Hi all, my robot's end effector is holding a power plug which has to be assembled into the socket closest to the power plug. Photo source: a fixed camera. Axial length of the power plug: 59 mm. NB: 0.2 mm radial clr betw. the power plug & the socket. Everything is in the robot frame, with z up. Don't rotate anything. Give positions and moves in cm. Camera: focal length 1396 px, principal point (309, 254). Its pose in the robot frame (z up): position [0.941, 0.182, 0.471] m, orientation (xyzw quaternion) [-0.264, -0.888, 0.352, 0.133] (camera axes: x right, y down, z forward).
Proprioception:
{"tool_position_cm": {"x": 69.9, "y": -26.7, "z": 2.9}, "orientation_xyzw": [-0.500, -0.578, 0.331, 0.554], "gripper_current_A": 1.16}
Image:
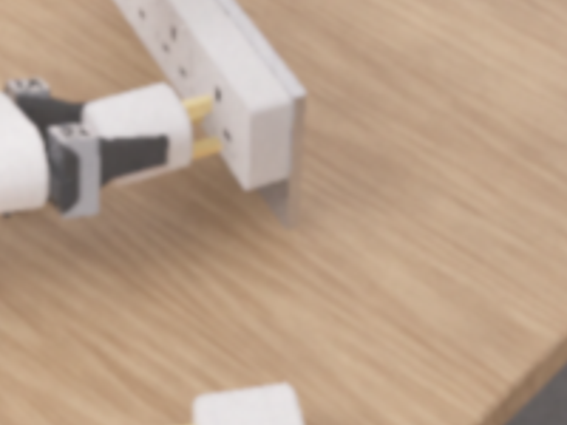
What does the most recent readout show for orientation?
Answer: [-0.500, -0.578, 0.331, 0.554]
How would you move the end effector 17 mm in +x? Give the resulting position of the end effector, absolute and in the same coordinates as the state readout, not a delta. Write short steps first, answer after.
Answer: Now at {"x": 69.9, "y": -26.7, "z": 2.9}
Move by {"x": 1.7, "y": 0.0, "z": 0.0}
x: 69.9 + 1.7 = 71.6
y: -26.7 + 0.0 = -26.7
z: 2.9 + 0.0 = 2.9
Answer: {"x": 71.6, "y": -26.7, "z": 2.9}
